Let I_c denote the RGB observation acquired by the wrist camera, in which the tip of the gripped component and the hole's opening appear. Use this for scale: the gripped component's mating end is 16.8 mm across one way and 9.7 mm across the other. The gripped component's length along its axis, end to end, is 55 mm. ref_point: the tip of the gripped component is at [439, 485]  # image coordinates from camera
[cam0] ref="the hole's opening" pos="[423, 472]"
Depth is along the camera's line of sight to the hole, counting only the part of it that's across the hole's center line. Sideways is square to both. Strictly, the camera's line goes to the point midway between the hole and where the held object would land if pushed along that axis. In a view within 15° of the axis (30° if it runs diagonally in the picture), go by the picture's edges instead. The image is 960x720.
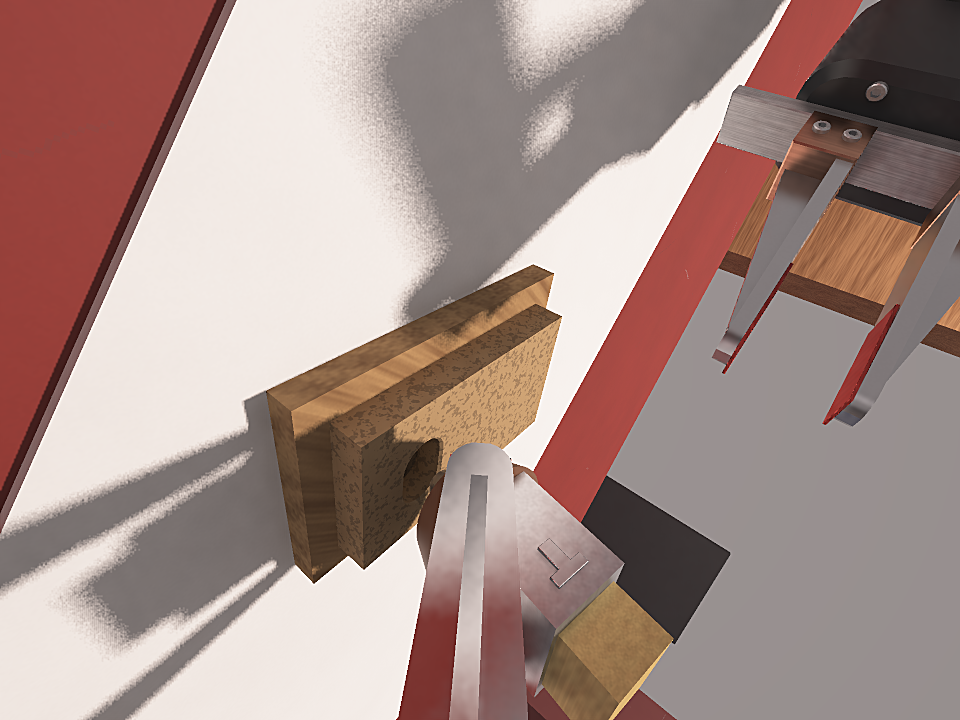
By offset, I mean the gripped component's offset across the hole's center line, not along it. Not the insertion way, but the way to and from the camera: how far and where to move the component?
2.6 mm closer to the camera

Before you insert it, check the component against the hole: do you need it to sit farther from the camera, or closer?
Closer

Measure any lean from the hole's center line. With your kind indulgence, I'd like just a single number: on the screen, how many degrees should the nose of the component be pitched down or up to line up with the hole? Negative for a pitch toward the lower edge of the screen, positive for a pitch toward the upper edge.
-9°

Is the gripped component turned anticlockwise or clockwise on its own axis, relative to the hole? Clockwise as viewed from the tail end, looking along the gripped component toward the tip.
Anticlockwise

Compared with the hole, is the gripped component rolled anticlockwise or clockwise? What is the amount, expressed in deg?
6° anticlockwise

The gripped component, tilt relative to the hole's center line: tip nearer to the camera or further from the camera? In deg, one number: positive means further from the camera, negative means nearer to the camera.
7

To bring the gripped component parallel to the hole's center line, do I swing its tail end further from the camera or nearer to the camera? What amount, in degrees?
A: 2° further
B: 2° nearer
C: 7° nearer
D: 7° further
D

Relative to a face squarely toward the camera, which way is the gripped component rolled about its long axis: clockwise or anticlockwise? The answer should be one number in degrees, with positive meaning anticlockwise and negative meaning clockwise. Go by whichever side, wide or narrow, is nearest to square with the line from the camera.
-23

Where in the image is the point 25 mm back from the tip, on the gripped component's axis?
[512, 564]

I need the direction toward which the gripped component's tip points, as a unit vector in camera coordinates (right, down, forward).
[-0.64, -0.51, 0.57]

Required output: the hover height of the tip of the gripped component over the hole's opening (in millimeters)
4.1

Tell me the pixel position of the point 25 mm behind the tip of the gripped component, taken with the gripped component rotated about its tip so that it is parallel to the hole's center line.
[526, 551]

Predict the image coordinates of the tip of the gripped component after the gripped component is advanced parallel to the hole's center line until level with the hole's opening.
[427, 475]
